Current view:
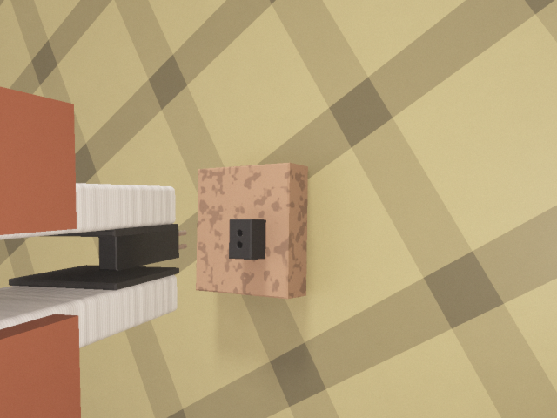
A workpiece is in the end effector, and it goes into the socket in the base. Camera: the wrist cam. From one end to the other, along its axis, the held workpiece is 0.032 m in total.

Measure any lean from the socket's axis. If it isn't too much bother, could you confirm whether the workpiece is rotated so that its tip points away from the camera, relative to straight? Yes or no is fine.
Yes
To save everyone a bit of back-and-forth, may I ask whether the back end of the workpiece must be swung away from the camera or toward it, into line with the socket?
Away
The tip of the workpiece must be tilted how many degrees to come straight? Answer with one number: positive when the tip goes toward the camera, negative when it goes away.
+14°
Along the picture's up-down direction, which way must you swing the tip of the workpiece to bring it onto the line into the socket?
Downward
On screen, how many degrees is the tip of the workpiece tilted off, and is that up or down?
4°, up
